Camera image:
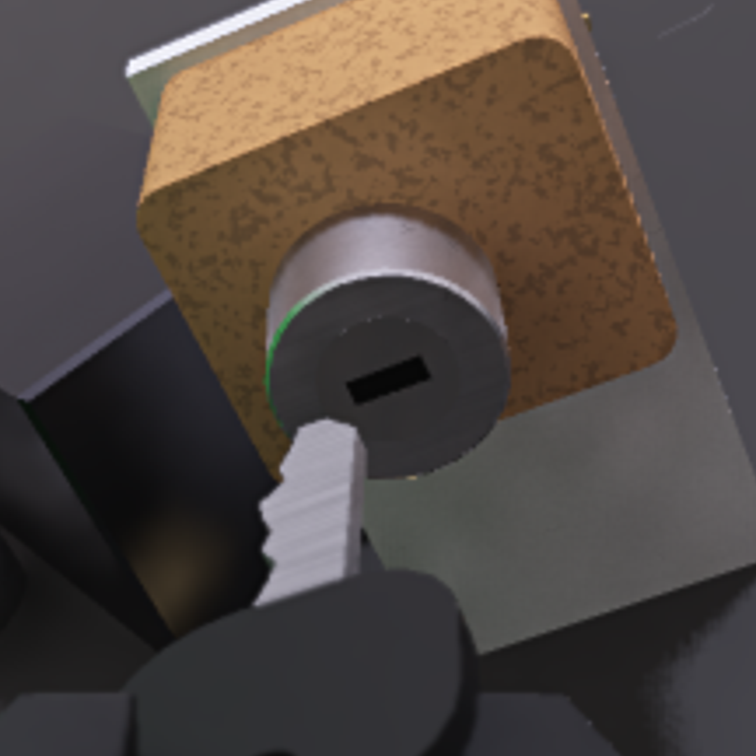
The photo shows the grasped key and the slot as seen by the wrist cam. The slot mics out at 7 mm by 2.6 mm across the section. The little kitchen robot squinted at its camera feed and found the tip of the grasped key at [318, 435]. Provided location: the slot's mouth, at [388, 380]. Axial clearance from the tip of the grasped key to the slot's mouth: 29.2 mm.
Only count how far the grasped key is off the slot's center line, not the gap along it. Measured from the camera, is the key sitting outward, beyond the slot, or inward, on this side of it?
Inward
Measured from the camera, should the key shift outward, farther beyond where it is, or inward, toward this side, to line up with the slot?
Outward
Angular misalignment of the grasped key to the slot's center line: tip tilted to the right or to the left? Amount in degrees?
3° right
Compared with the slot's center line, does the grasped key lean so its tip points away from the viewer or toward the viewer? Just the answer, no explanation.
away
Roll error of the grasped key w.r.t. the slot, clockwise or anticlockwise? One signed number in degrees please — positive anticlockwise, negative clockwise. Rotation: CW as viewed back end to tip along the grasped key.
-1
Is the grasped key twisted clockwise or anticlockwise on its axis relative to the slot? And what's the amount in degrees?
1° clockwise
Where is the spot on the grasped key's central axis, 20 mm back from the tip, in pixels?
[298, 596]
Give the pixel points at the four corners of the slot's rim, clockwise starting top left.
[344, 382], [420, 354], [432, 378], [356, 406]
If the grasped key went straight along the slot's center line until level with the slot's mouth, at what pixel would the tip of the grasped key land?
[320, 238]
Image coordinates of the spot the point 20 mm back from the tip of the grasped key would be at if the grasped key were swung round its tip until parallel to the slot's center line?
[317, 627]
